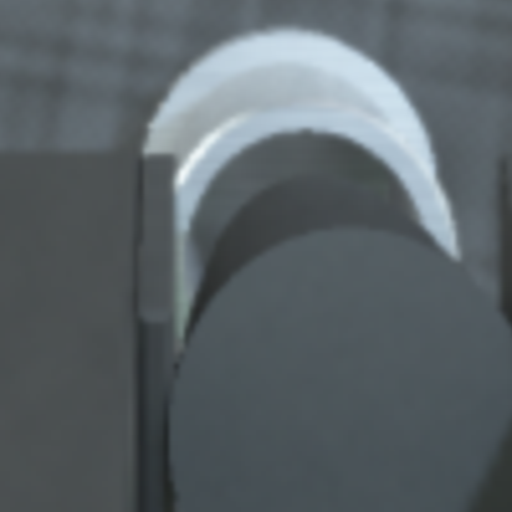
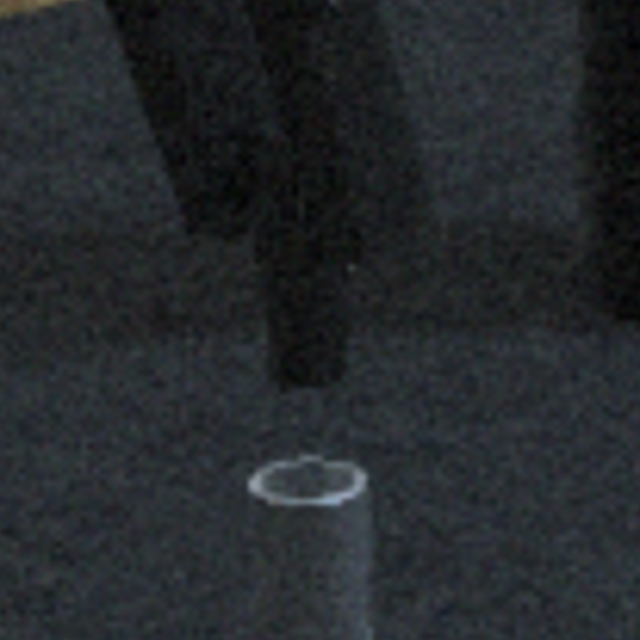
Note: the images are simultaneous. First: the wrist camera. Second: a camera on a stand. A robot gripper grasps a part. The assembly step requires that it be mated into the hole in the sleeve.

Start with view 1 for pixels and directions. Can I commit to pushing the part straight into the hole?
Yes. It's lined up and straight, so slide it straight in.
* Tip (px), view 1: (318, 302)
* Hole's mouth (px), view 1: (307, 264)
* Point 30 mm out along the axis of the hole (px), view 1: (326, 333)
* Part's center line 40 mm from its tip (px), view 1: (352, 428)
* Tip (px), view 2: (306, 374)
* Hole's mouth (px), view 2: (308, 480)
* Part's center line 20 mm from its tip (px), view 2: (302, 255)
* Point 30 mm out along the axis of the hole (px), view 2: (304, 301)
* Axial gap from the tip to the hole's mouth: 17.8 mm
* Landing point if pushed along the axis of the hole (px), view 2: (308, 480)
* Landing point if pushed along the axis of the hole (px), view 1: (307, 264)
